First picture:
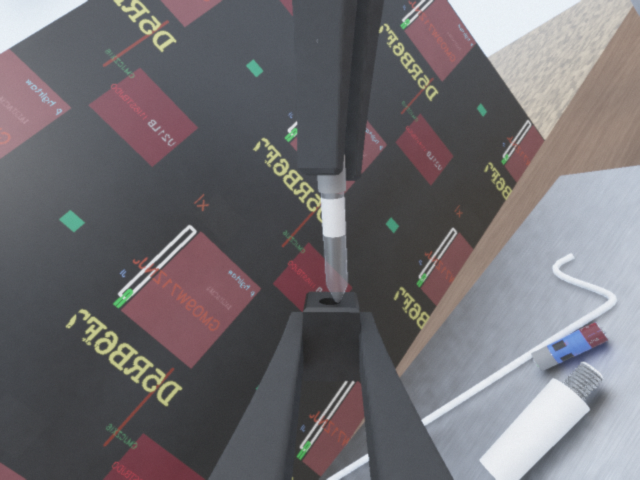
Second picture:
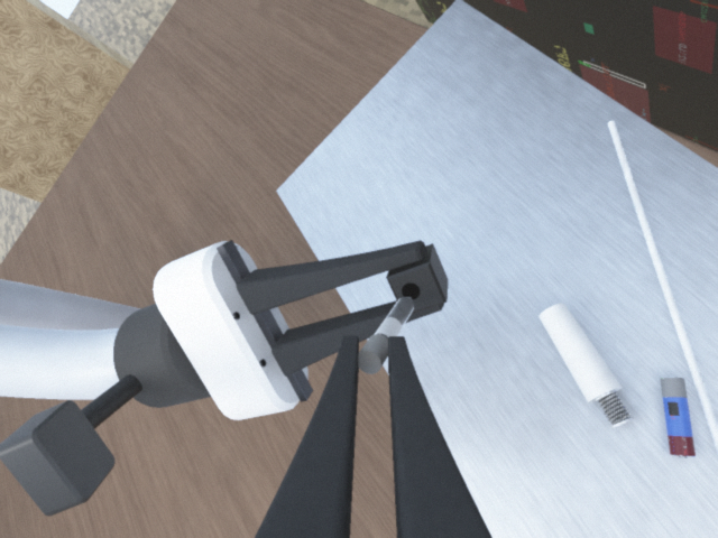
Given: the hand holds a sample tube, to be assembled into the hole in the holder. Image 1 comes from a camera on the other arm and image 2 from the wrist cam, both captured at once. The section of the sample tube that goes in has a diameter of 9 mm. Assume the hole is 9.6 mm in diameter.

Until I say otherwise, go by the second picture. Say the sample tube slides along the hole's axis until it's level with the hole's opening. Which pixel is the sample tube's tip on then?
(409, 298)
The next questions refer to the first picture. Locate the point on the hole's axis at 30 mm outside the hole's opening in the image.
(329, 232)
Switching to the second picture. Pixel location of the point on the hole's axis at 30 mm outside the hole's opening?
(404, 317)
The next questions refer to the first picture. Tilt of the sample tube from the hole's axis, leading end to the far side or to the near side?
Far side
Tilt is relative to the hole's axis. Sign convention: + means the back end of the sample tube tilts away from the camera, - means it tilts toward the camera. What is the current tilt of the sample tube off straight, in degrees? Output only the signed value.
-9
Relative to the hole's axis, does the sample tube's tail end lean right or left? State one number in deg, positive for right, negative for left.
-3
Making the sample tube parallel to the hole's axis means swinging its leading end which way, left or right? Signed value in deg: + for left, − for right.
3
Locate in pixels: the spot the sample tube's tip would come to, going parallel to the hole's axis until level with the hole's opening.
(337, 302)
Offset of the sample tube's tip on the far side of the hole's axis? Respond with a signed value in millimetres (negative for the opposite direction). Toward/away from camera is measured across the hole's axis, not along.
-1.9
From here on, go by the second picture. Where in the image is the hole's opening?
(410, 291)
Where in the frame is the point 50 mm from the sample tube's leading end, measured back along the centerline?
(378, 347)
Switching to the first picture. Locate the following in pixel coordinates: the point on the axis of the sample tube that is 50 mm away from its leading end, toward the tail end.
(332, 185)
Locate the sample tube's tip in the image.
(337, 301)
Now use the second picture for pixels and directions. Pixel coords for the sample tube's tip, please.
(409, 298)
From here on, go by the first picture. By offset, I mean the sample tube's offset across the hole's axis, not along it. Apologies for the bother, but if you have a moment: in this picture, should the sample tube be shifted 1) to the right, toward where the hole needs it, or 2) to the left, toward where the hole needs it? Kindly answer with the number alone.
2
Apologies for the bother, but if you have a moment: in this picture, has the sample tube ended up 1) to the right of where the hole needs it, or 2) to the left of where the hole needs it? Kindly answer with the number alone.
1
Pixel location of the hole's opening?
(329, 301)
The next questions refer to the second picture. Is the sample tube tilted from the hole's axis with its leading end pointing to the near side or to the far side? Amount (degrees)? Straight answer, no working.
Near side, 3°
